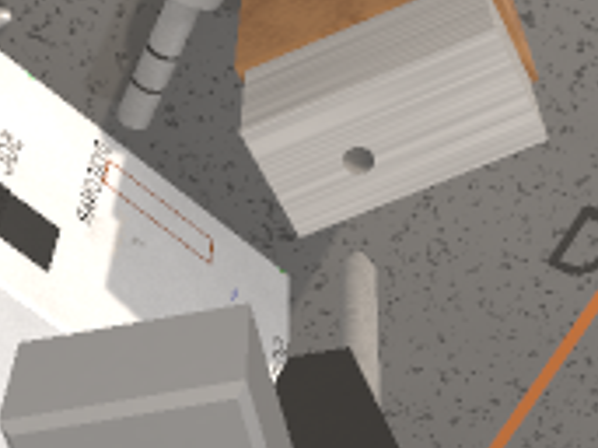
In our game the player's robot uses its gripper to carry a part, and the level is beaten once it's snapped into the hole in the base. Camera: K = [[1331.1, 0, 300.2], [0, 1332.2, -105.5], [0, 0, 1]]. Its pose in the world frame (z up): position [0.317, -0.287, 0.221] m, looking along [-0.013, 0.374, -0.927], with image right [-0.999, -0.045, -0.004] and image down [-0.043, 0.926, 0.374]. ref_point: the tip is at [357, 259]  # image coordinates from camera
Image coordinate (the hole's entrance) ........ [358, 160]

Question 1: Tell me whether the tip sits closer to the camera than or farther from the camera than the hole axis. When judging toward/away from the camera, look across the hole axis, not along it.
closer

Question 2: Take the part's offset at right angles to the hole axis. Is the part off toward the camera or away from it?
toward

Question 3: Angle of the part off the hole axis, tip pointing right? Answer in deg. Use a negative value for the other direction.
2

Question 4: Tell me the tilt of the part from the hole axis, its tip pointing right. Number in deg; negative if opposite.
2

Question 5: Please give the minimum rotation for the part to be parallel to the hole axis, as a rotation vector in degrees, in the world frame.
[1, -2, 0]

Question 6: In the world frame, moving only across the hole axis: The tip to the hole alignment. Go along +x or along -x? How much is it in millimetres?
-x, 2 mm

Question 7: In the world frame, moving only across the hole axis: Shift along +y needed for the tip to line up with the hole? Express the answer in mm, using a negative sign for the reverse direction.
7

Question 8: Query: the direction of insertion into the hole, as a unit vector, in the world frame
[0.00, 0.00, -1.00]

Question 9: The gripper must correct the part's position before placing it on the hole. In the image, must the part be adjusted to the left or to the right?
To the right
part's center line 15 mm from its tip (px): [358, 351]
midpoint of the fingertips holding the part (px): [338, 416]
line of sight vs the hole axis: 33°
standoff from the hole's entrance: 31 mm
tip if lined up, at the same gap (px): [368, 311]
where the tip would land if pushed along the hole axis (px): [349, 114]
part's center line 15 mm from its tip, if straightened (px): [362, 350]
